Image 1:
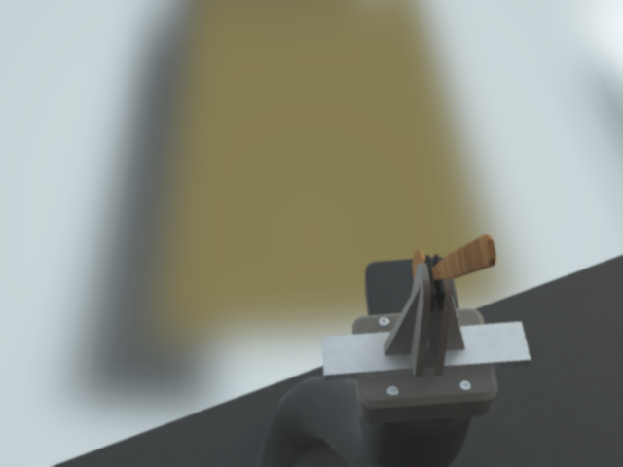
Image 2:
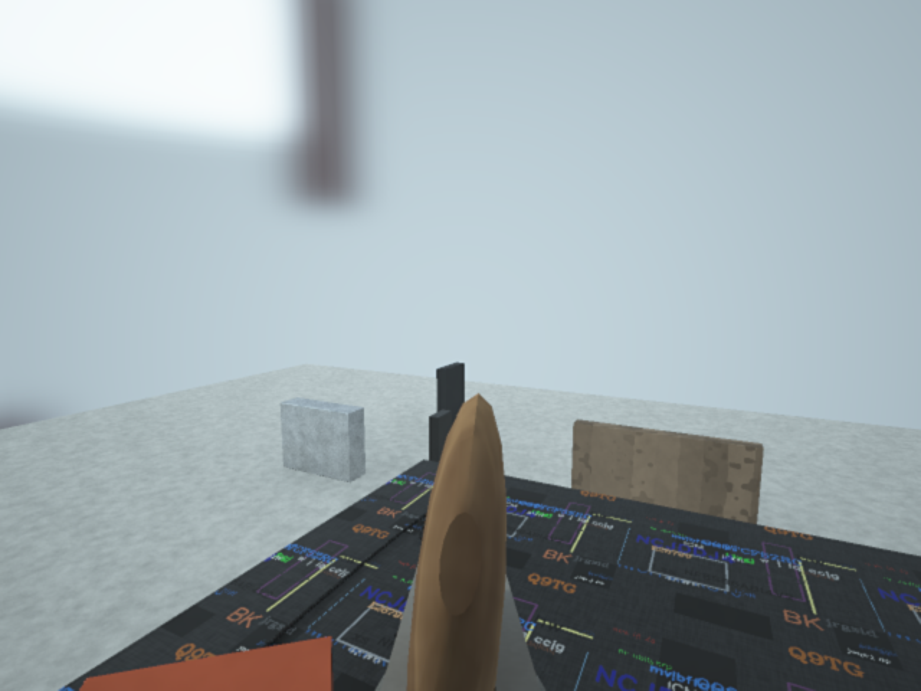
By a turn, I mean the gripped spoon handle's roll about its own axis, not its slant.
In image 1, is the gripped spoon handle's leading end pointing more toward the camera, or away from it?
toward
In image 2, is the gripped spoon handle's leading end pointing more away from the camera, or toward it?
away
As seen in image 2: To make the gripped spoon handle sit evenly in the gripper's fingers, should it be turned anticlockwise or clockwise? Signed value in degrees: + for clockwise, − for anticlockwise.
-6.1
